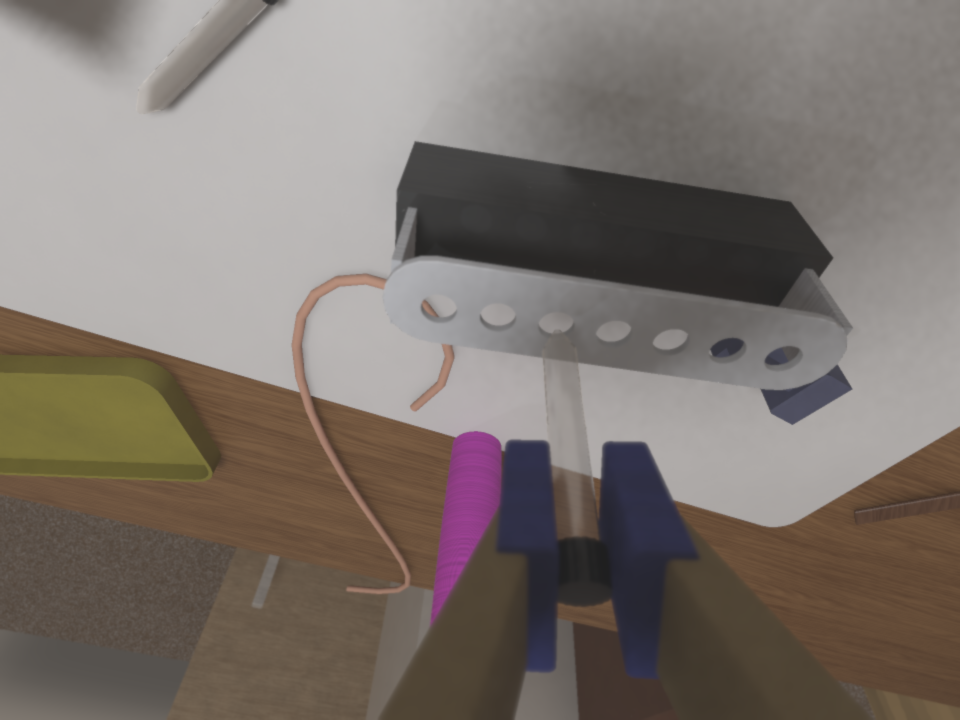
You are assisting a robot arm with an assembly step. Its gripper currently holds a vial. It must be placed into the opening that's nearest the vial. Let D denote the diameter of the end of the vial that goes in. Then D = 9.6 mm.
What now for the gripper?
Shift the vial 0.0034 m away from the viewer. Then push it straight in.
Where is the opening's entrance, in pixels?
(556, 326)
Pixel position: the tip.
(557, 332)
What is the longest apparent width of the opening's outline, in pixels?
36 px
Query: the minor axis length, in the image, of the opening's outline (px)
27 px
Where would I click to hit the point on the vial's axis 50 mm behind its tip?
(570, 475)
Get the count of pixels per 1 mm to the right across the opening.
3.2
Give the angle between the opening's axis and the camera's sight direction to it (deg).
41°
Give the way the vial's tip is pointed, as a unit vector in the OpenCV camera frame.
[0.04, -0.69, 0.72]
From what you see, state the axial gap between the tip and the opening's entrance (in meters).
0.0068 m
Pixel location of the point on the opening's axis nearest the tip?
(557, 340)
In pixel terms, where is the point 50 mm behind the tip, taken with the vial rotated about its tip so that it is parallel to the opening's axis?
(567, 475)
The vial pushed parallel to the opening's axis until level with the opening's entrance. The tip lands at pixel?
(556, 317)
